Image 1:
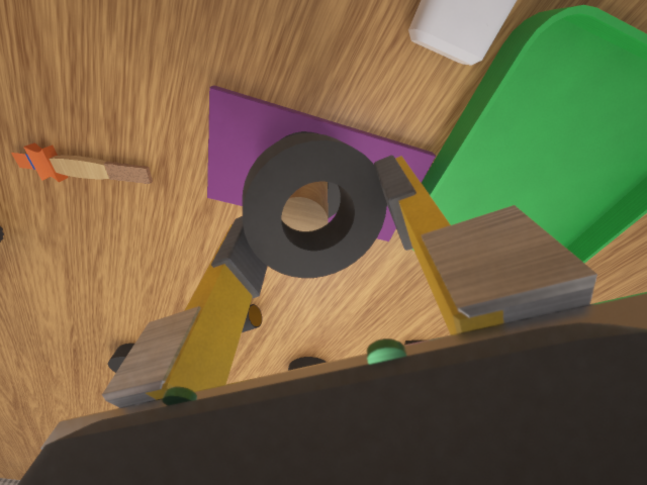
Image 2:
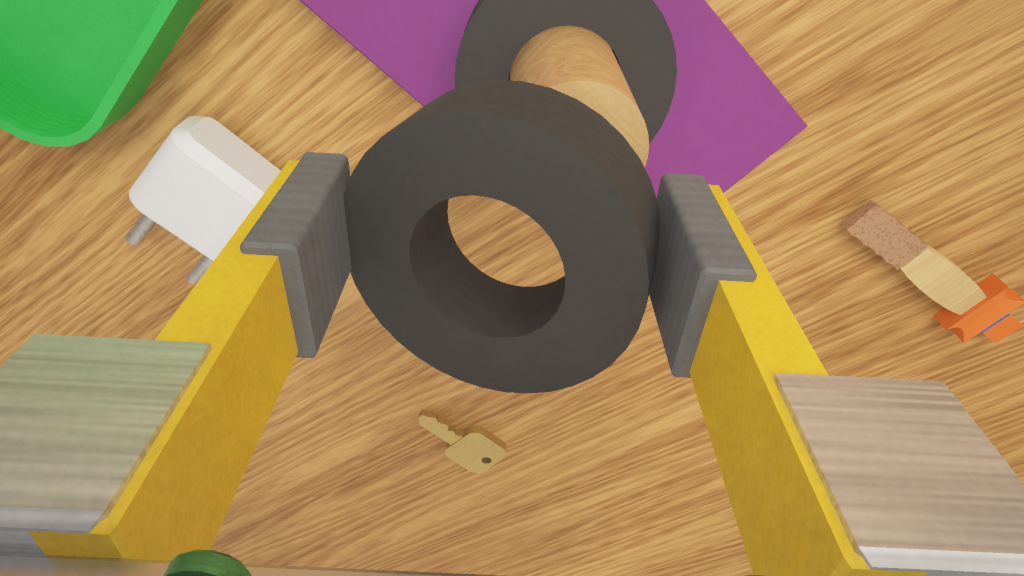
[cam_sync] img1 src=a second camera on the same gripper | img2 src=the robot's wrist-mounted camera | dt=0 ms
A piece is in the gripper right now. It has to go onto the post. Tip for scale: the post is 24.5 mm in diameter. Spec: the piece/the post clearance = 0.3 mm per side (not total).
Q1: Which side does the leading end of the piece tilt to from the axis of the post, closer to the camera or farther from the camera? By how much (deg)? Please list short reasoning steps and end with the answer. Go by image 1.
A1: Leading end at x=309, y=201
10 mm back along its center line: x=315, y=212
If it were straight, that would be at x=307, y=215
The difference has a component of 3.7 px closer to the camera
At about 2.46 px/mm, that's 3.7 / 2.46 = 1.5 mm
Its back end leans asin(1.5 / 10) = 9° that way, so its leading end points farther from the camera
Answer: 9° farther
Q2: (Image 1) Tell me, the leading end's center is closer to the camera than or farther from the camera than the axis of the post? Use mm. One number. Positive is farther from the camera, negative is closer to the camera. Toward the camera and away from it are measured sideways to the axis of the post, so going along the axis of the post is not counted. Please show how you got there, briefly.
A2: Image 1: leading end at x=309, y=201, post at x=299, y=222
Image 2: leading end at x=515, y=225, post at x=577, y=152
Let g be the gap along the axis, d the offset away from image 1's camera, and s the offset to the right in image 1
s ≈ 2.7 mm
In image 1 it looks -8.2 mm out along the axis: 0.54 g + 0.84 d - 0.02 s = -8.2
In image 2 it looks 9.8 mm out along the axis: 0.4 g - 0.6 d - 0.69 s = 9.8
Solving: g = 7.4 mm, d = -14.5 mm
Answer: -14.5
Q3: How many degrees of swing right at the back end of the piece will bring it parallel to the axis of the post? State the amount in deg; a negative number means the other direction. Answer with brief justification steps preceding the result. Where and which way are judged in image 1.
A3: Leading end at x=309, y=201
10 mm back along its center line: x=315, y=212
If it were straight, that would be at x=307, y=215
The difference has a component of 7.1 px right
At about 2.85 px/mm, that's 7.1 / 2.85 = 2.5 mm
Its back end leans asin(2.5 / 10) = 14° that way, so its leading end points left
Answer: -14
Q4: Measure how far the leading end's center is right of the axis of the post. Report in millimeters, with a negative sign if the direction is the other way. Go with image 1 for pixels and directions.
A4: 2.7
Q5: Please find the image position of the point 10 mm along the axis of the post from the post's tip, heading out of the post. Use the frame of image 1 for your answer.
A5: x=298, y=235
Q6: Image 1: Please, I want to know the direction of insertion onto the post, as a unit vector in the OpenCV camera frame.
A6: [0.01, -0.60, 0.80]
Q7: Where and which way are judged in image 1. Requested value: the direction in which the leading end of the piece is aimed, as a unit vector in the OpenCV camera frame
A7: [-0.26, -0.49, 0.84]
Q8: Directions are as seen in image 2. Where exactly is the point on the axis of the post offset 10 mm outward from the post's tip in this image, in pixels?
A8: x=581, y=178
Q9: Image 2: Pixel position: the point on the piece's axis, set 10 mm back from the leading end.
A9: x=496, y=253
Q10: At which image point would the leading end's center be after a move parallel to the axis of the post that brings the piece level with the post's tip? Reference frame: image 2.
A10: x=515, y=205
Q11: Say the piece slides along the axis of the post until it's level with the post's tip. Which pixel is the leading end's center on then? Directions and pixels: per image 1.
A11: x=309, y=193
